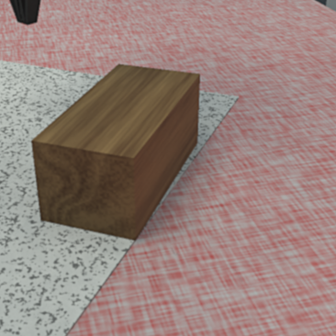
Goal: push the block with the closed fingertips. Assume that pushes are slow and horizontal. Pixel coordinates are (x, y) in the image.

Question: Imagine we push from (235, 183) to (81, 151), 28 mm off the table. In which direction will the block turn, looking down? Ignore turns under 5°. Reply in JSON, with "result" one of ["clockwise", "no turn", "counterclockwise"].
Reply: {"result": "clockwise"}

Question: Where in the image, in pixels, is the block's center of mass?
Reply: (126, 141)

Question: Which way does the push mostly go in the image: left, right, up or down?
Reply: left
